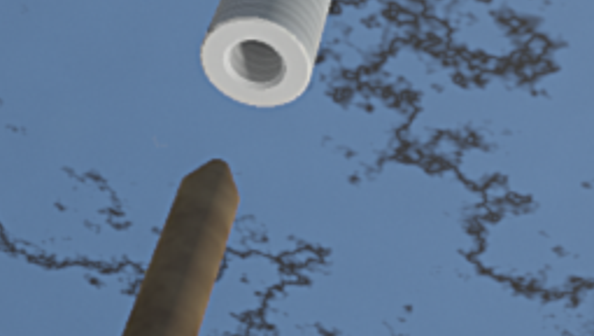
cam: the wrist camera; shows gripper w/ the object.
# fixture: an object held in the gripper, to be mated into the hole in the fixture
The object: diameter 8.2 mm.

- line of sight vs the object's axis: 48°
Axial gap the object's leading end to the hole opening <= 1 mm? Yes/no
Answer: no
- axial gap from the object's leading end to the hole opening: 21.8 mm
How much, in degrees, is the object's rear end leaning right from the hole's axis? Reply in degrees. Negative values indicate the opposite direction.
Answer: 0
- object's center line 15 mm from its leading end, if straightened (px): [188, 254]
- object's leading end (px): [218, 166]
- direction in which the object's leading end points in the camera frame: [0.22, -0.55, 0.81]
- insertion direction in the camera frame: [0.22, -0.55, 0.81]
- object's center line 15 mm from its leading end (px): [188, 254]
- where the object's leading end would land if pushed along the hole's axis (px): [254, 64]
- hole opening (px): [254, 64]
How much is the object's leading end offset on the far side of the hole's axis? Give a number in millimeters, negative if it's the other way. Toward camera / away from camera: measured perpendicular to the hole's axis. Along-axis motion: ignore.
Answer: +0.1
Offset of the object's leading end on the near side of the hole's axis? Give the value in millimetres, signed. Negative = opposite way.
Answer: -0.1
